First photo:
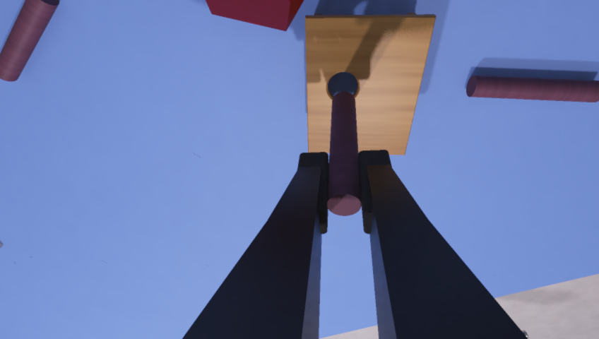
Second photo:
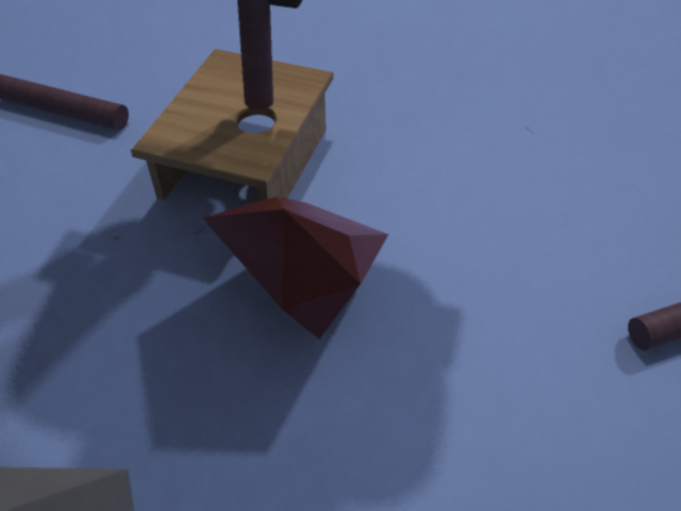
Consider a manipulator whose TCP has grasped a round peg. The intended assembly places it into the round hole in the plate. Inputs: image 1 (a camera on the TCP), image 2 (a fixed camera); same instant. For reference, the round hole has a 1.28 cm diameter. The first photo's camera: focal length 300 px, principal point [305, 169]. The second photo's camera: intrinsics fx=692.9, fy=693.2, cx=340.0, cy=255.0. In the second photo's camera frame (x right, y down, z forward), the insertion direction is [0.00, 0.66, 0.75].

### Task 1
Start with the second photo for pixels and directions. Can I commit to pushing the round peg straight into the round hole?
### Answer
Not yet. Swing the round peg's back end 3° left and 4° to the near side, pivoting on its leading end. Move the round peg 1.7 mm left and 4.5 mm to the near side. Then push it straight in.
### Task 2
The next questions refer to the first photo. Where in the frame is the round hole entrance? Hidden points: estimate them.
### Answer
[342, 87]
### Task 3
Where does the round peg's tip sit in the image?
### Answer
[343, 102]
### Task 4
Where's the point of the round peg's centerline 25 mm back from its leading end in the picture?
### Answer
[343, 139]
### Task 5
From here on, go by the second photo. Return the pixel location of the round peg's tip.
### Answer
[259, 101]
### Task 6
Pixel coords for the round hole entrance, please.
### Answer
[255, 119]
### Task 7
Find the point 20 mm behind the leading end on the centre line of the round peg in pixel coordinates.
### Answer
[256, 45]
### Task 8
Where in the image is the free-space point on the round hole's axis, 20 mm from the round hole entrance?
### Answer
[249, 66]
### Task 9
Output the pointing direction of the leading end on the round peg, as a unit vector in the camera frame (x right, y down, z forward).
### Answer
[-0.04, 0.72, 0.70]
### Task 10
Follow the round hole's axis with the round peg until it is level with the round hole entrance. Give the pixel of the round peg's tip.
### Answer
[260, 110]
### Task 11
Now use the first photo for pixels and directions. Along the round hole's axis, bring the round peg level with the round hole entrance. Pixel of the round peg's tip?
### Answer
[343, 98]
